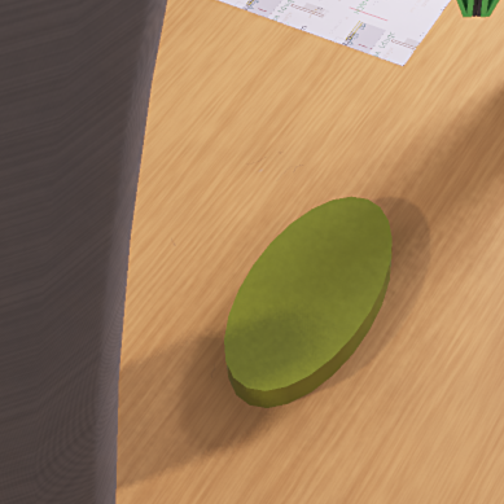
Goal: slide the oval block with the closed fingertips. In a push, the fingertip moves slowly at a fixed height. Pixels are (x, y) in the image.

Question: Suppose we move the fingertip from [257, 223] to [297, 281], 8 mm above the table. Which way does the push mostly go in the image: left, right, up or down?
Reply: down

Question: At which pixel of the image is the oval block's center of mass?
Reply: [311, 297]

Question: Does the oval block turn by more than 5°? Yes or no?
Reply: No
